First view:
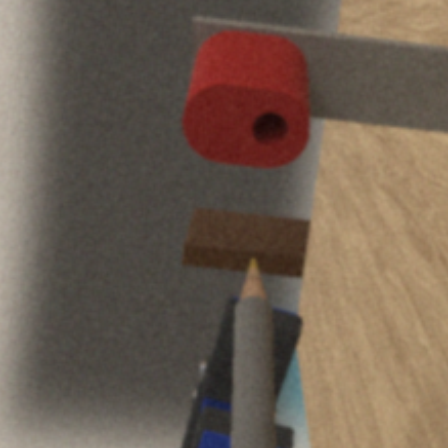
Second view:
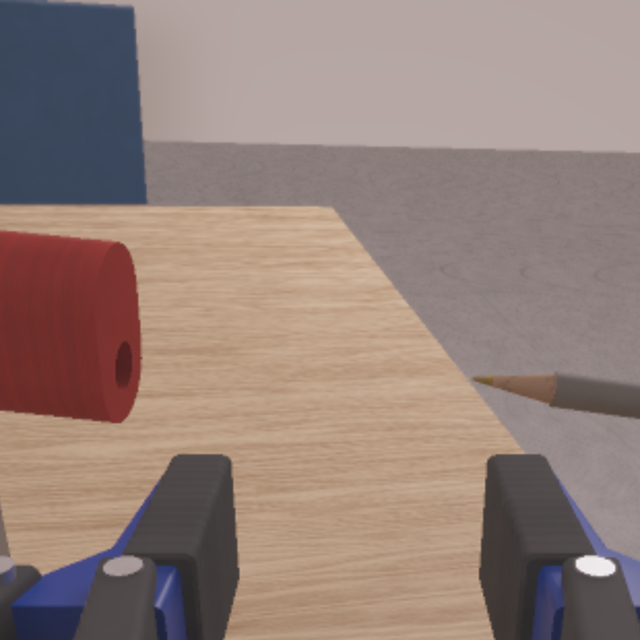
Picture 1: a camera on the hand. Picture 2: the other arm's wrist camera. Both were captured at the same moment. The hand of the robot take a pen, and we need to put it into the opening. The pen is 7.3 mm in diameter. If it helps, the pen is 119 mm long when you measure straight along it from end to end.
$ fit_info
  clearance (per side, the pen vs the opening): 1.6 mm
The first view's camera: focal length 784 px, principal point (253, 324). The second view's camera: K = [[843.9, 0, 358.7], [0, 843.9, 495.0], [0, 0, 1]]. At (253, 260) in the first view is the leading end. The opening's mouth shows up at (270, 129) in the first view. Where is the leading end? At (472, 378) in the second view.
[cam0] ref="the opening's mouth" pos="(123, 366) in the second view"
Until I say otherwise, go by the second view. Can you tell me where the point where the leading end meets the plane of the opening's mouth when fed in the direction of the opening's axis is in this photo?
(131, 343)

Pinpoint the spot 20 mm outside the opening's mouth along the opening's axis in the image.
(218, 376)

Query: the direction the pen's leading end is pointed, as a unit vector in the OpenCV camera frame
[-0.99, -0.14, 0.02]

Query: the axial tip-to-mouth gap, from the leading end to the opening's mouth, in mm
72.5

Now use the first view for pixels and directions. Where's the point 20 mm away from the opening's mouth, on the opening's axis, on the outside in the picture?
(269, 163)

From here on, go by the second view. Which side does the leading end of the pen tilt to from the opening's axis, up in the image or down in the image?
Up

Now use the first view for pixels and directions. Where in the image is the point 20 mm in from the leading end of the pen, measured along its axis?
(253, 320)

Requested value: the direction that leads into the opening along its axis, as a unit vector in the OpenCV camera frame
[0.04, -0.65, 0.76]

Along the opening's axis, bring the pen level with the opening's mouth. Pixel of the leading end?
(262, 110)

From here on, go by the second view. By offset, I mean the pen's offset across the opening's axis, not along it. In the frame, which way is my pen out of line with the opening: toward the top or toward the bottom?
top

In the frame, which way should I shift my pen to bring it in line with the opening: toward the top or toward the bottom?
bottom

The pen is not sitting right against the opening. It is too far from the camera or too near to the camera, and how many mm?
Too far from the camera, by 3.7 mm.

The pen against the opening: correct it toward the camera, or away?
toward the camera

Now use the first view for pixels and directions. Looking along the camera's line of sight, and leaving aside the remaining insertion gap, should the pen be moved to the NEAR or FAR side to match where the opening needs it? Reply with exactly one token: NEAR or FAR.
FAR

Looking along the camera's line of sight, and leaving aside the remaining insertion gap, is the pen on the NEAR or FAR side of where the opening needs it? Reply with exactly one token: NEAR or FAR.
NEAR
